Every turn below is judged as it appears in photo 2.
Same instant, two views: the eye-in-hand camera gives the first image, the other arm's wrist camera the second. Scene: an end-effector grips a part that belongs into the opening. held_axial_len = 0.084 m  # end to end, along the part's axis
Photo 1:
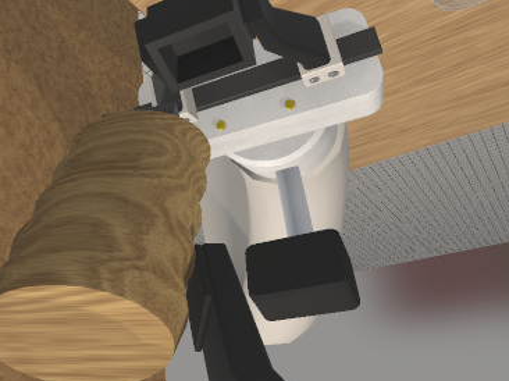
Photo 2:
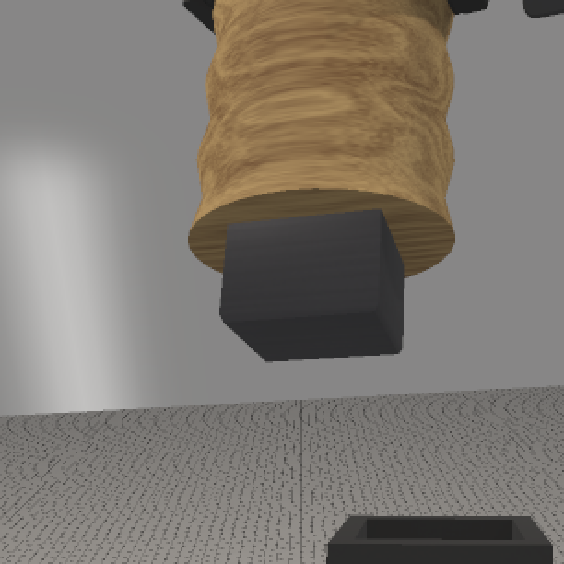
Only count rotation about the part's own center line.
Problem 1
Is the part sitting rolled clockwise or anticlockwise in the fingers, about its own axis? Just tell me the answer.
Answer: clockwise

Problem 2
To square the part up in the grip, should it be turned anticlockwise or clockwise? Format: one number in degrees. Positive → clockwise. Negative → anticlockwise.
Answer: -19

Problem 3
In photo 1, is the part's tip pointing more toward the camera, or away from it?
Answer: away
